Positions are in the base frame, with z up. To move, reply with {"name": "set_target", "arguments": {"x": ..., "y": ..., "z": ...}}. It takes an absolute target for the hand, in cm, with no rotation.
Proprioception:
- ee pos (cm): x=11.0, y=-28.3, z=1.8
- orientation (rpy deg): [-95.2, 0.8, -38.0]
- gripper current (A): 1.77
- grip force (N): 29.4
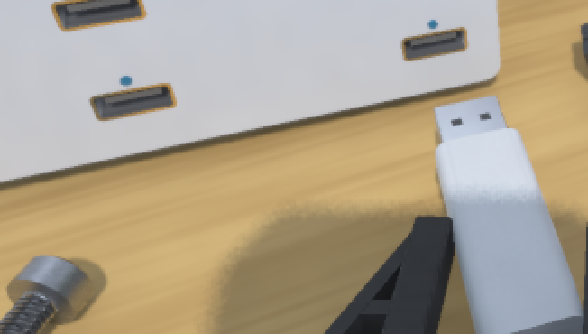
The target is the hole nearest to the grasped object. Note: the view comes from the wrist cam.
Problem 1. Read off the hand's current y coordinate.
-28.3 cm
